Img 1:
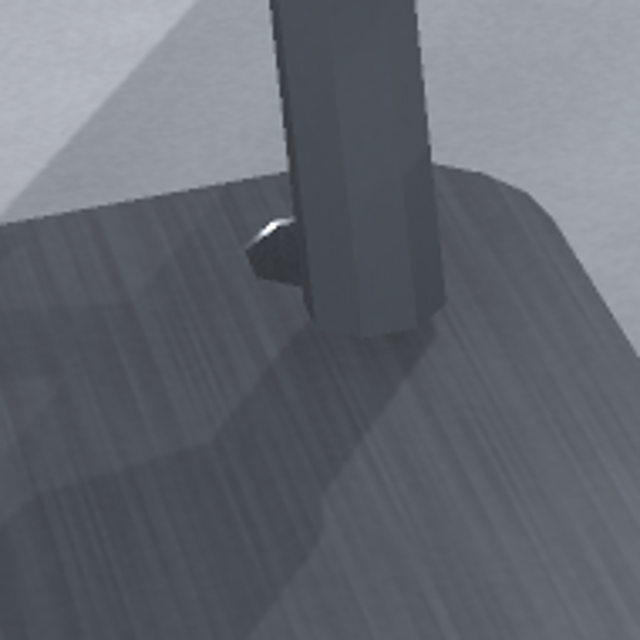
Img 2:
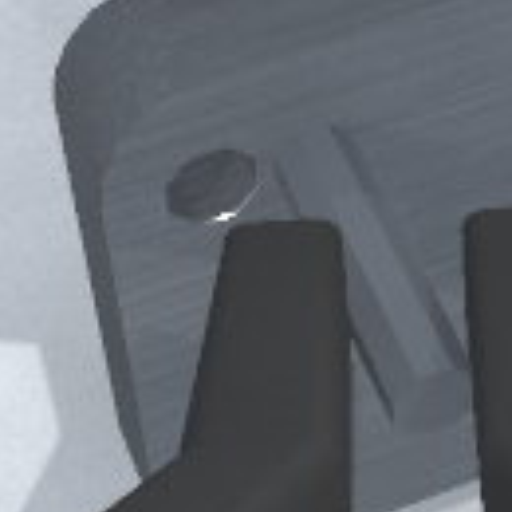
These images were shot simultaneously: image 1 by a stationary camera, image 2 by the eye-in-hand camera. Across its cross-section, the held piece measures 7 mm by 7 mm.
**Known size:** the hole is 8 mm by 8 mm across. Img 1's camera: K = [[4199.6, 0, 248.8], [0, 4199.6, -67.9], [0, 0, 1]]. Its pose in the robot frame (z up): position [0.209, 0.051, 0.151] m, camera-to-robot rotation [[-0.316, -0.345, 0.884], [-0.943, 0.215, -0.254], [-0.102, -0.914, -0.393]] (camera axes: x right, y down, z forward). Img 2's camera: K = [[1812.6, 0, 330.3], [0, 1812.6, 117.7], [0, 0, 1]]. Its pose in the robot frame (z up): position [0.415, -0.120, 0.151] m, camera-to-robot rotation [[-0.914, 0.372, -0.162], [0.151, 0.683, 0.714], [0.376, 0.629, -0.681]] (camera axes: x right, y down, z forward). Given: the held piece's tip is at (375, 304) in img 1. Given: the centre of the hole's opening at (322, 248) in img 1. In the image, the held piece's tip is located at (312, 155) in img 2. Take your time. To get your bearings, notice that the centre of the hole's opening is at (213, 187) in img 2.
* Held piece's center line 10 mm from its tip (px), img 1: (356, 129)
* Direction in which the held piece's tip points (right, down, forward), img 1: [0.11, 0.93, 0.35]
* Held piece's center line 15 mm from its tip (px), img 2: (373, 277)
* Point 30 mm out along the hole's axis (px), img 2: (347, 451)
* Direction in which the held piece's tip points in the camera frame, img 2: [-0.33, -0.64, 0.69]
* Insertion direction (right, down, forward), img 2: [-0.38, -0.63, 0.68]
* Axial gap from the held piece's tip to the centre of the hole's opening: 0.9 mm
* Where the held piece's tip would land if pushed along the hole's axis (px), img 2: (309, 149)
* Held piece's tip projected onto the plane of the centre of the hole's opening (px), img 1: (376, 319)
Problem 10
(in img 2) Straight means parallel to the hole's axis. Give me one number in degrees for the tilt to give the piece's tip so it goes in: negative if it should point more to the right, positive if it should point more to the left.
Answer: +2°
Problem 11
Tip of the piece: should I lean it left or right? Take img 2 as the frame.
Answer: Left.
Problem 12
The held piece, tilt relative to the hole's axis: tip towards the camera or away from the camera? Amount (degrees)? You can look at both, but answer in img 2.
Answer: 1° away
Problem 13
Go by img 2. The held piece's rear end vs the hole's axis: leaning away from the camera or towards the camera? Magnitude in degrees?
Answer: 1° towards
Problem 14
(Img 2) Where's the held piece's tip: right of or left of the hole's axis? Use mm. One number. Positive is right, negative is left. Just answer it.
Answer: 8.8
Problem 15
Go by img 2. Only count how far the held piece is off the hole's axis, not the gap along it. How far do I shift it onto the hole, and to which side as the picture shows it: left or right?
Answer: 8.8 mm to the left
